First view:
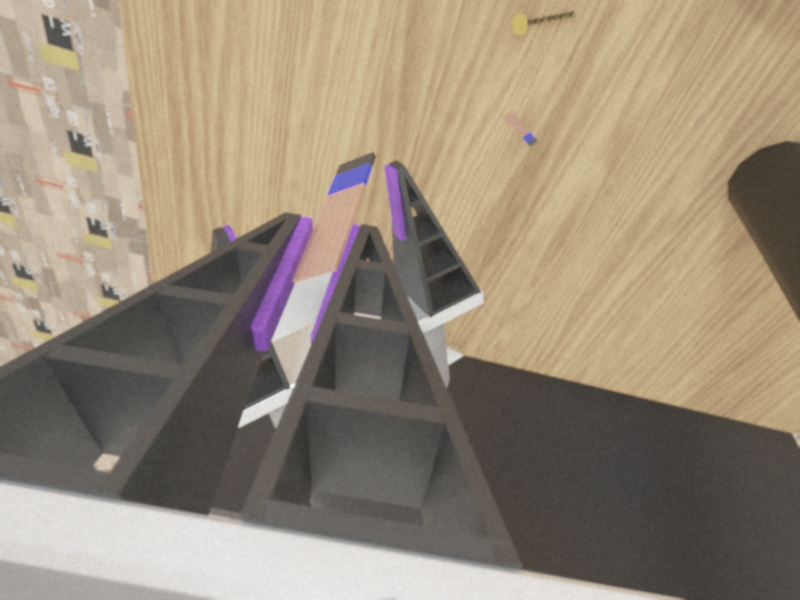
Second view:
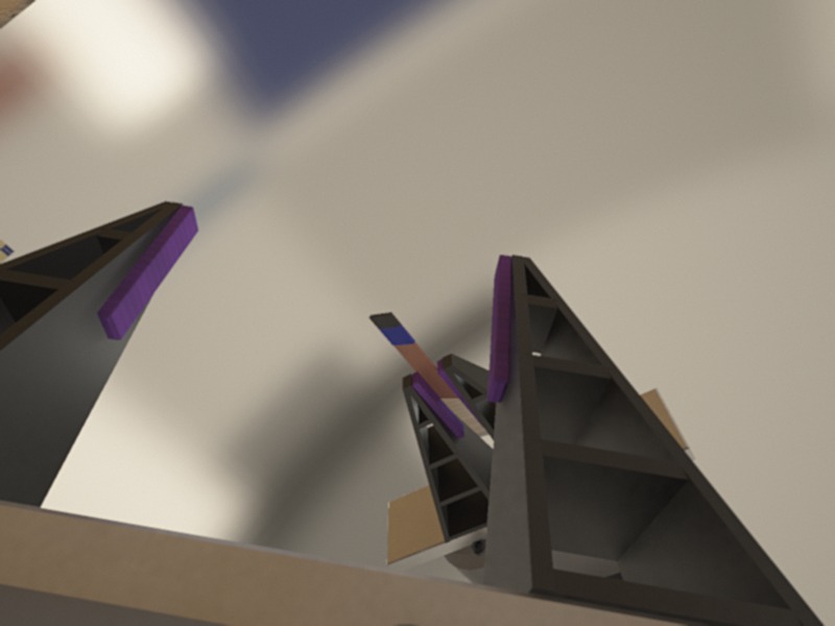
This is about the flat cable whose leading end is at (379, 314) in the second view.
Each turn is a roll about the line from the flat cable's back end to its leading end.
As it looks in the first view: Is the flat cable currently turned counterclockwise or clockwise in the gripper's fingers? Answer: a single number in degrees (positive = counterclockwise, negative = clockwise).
31
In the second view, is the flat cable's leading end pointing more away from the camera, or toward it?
Toward
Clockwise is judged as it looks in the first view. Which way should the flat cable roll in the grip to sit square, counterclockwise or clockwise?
Clockwise
